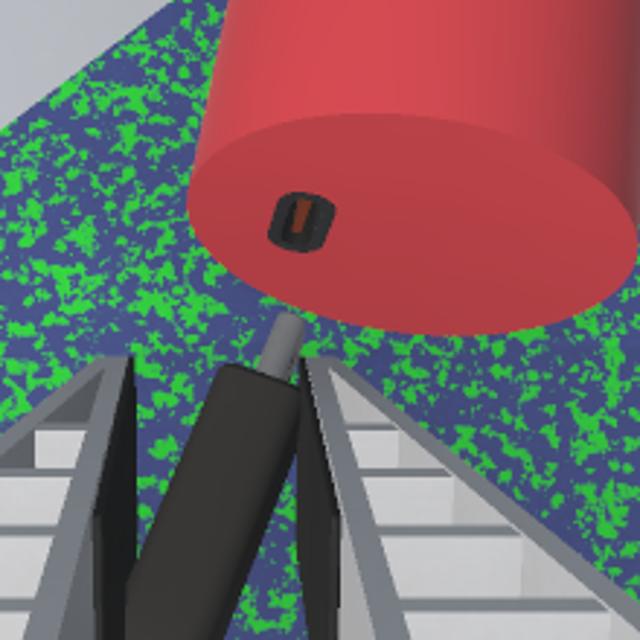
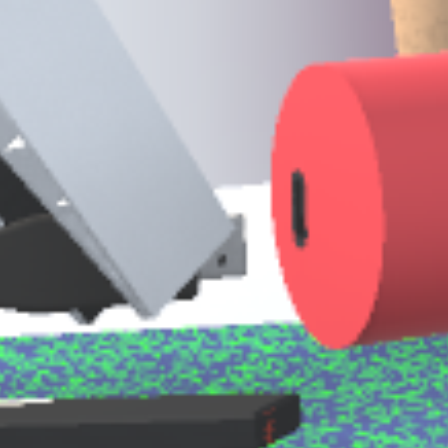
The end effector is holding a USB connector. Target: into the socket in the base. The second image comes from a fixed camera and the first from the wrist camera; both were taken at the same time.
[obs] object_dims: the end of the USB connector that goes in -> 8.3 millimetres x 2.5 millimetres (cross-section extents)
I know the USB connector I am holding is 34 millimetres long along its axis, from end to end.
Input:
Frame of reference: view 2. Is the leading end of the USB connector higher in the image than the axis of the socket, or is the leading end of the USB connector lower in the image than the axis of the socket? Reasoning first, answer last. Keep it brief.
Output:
Tip at (244, 245), socket at (299, 209)
Gap along the axis ≈ 8.6 mm
Pushed straight in, it lands at (303, 238)
Its miss has a component of 29.2 px down in the image
Scale that way ≈ 7.36 px/mm
Offset = 29.2 / 7.36 = 4.0 mm
Answer: lower
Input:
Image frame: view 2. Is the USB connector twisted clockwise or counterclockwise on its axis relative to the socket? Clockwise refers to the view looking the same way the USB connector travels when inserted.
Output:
counterclockwise
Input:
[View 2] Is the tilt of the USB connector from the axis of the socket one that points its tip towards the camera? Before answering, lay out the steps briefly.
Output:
If it were straight, the USB connector would be seen about 68° from end-on
It's seen about 80° from end-on
Its tail end leans 80 - 68 = 12° away from the camera, so its tip points towards the camera
Answer: yes
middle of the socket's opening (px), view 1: (301, 223)
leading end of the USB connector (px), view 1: (290, 332)
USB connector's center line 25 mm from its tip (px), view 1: (182, 597)
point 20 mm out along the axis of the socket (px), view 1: (264, 438)
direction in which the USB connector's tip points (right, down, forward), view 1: [0.36, -0.83, 0.42]
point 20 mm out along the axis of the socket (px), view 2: (160, 224)
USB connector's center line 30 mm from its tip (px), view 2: (19, 266)
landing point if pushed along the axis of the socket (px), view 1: (305, 245)
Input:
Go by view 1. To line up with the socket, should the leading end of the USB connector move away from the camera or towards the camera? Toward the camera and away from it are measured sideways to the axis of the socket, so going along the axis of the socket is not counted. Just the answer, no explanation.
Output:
towards
